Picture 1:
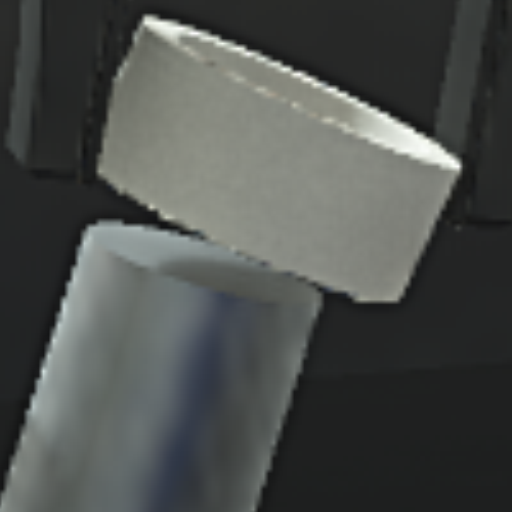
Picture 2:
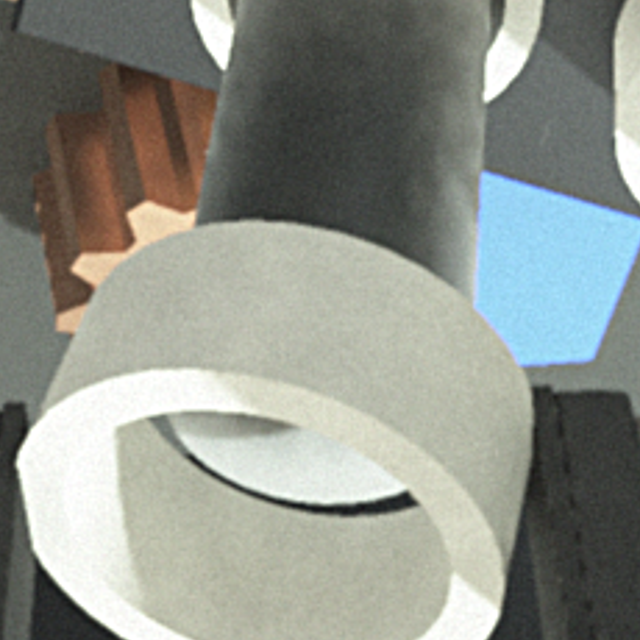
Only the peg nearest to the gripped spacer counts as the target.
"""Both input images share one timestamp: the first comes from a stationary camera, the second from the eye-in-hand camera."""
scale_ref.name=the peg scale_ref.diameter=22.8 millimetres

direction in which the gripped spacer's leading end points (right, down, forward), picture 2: [0.21, -0.70, 0.69]
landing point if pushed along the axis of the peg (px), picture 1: (222, 281)
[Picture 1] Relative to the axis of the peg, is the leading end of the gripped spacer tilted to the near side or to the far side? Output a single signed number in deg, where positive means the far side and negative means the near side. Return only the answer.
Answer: -2.2
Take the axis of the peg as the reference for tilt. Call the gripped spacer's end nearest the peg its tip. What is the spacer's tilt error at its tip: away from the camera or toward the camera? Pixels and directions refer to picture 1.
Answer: The tip is off by 2.2° toward the camera.
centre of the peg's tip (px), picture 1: (204, 263)
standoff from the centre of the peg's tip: 5.2 mm
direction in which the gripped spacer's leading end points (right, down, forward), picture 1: [-0.42, 0.90, -0.07]
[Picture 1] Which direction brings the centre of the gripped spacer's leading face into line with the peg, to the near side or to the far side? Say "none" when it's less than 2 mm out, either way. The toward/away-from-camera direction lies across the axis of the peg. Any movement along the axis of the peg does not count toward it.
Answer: far side
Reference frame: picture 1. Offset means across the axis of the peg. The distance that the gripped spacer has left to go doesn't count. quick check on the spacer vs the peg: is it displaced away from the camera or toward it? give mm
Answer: toward the camera, 6.2 mm
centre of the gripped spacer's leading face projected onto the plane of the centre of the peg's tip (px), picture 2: (312, 341)
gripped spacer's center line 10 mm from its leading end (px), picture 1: (286, 128)
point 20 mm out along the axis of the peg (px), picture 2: (288, 627)
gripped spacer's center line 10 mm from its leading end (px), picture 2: (269, 504)
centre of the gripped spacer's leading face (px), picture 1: (239, 228)
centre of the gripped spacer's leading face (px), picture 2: (305, 395)
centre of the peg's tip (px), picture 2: (315, 403)
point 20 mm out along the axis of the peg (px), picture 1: (269, 58)
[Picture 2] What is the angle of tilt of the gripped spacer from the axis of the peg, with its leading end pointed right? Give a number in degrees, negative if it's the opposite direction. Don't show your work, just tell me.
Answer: 8.1
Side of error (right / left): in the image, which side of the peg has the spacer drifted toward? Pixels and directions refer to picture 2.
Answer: Left
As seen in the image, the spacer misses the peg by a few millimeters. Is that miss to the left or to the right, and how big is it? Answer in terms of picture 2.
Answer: To the left, 0.8 mm
